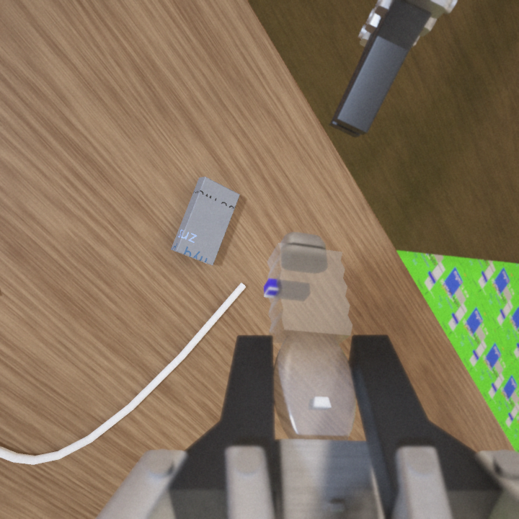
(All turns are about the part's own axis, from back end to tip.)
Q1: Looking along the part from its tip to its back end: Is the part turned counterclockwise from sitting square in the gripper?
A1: Yes
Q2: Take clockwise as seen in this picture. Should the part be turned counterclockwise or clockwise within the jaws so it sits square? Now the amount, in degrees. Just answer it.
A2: Counterclockwise, 17°
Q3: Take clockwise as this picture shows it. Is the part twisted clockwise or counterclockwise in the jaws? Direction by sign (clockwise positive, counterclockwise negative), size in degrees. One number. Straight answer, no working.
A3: 17
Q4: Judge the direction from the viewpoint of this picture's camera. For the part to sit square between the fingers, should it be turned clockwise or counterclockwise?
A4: Counterclockwise
